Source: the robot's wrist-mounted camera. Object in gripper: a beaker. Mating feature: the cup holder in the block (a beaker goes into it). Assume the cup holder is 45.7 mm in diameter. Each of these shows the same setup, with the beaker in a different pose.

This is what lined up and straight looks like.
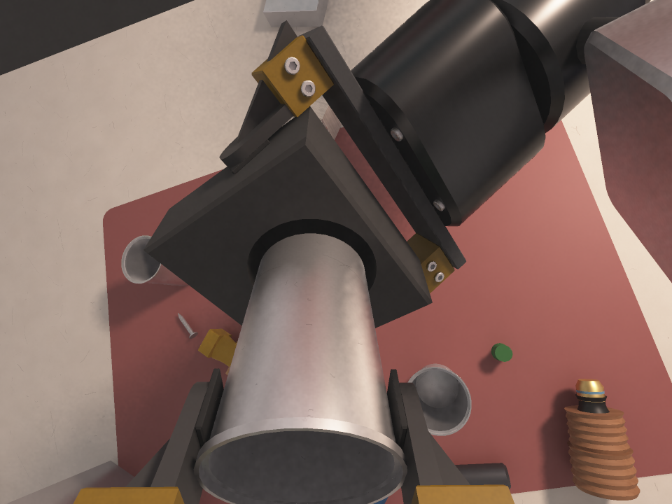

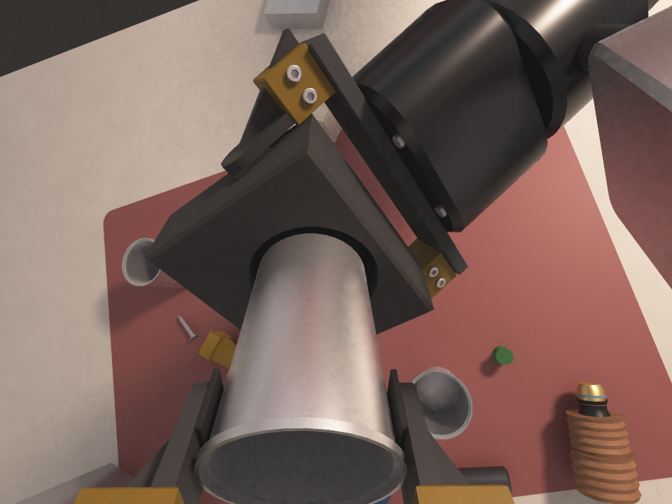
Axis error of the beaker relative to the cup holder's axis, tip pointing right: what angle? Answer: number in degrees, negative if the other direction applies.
0
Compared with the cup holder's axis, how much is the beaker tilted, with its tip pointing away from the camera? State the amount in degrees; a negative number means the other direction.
0
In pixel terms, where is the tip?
[312, 276]
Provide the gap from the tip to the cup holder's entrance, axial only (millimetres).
0.2

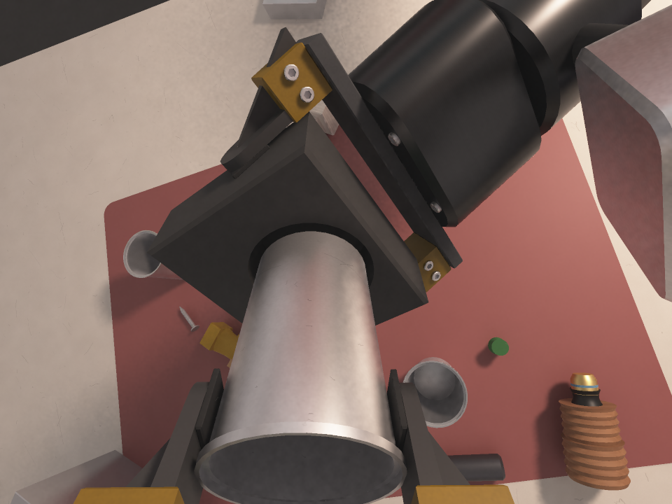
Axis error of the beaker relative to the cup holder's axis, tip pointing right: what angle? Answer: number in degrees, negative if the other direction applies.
0
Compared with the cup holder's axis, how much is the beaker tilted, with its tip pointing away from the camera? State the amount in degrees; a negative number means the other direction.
0
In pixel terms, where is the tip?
[312, 273]
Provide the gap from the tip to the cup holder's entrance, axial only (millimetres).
4.2

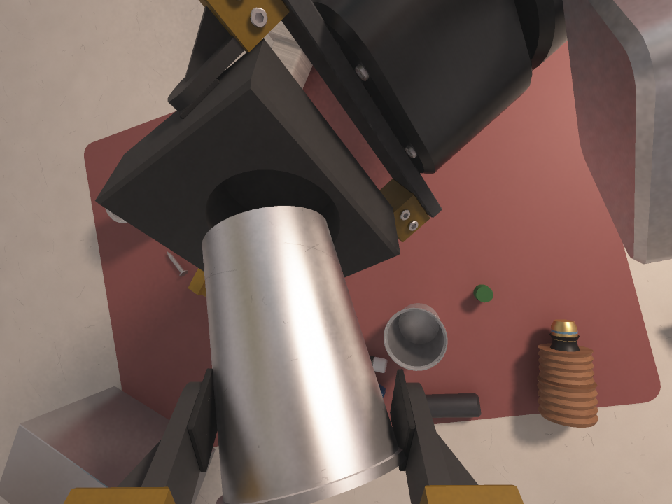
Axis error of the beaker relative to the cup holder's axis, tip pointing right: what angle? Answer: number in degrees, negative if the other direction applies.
-18
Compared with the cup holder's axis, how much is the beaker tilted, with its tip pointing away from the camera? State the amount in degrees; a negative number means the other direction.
-16
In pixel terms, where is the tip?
[267, 238]
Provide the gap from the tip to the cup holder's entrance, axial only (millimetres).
14.6

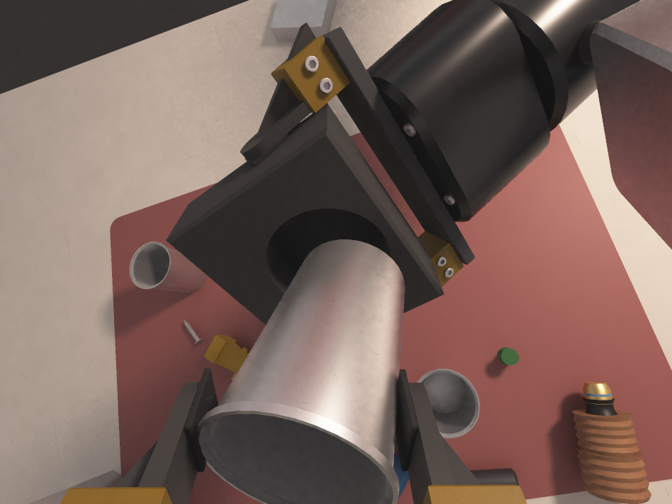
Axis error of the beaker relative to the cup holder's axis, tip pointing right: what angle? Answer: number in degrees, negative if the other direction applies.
14
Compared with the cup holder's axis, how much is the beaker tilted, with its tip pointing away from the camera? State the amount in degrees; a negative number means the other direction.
1
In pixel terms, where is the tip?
[351, 283]
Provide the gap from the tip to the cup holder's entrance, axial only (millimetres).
8.6

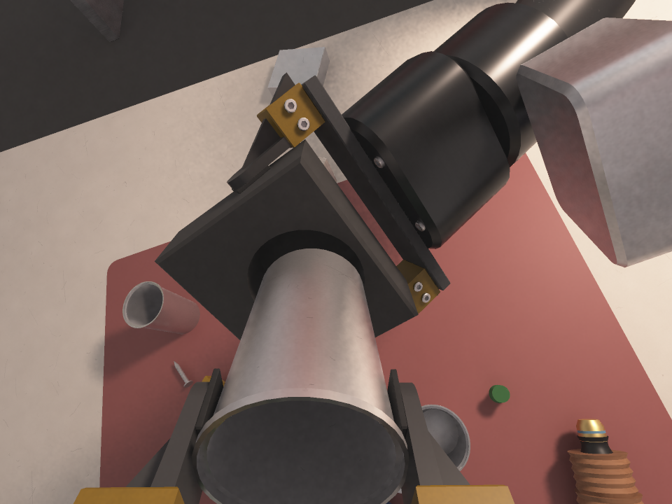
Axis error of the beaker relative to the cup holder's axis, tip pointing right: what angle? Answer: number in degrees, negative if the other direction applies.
0
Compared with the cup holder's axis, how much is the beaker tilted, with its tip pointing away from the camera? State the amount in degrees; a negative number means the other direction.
0
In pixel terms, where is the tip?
[312, 293]
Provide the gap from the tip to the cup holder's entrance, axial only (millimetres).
10.6

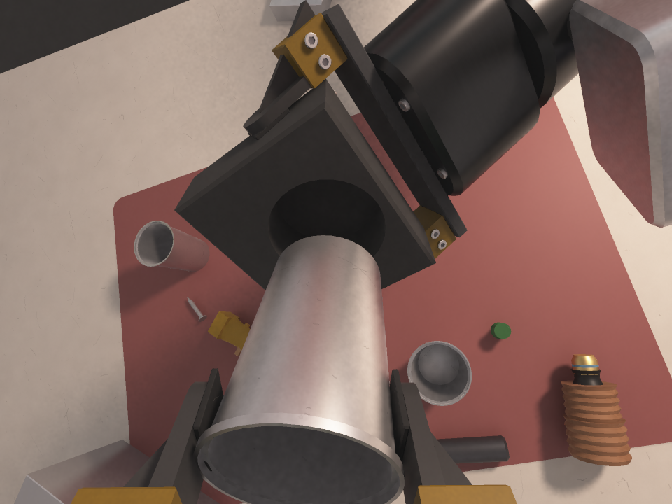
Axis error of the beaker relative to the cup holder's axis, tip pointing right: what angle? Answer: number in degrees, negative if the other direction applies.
6
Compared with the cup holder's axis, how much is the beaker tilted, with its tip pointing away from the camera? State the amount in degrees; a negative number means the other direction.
1
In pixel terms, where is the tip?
[327, 278]
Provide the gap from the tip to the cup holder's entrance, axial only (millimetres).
21.5

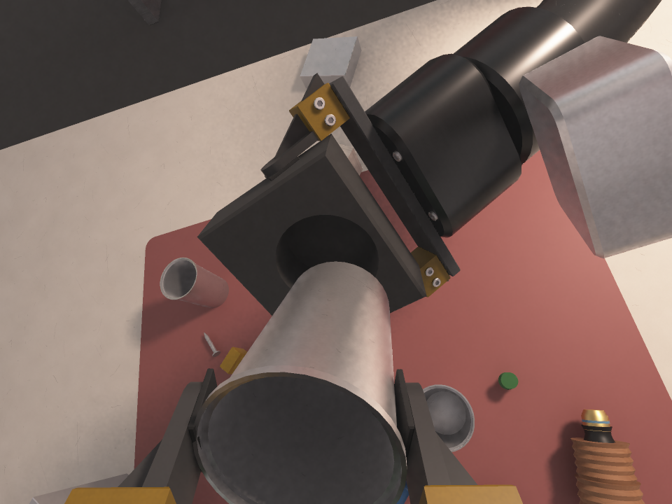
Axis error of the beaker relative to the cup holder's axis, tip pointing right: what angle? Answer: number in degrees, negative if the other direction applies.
6
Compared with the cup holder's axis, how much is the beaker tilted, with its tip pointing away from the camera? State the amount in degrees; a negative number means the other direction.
9
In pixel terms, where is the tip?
[338, 308]
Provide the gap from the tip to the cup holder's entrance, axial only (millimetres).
31.3
